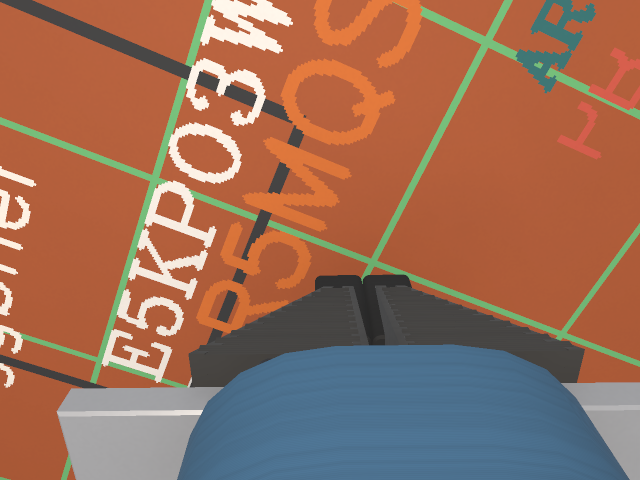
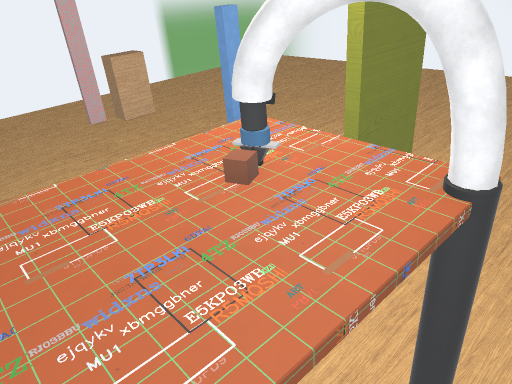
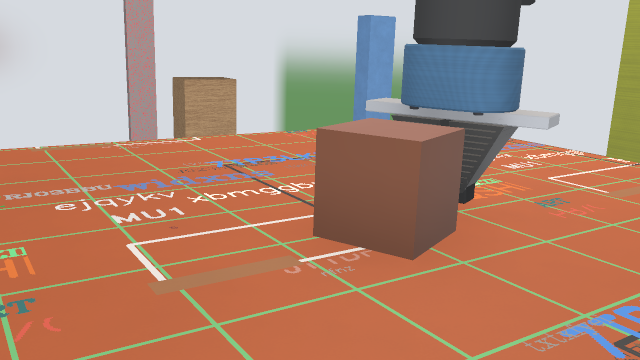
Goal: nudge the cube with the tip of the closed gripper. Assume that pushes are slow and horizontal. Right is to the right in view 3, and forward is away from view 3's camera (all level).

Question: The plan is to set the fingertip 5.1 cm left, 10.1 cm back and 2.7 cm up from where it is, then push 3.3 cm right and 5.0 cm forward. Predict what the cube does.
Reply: It slides, and turns counterclockwise by about 30° (seen from above).
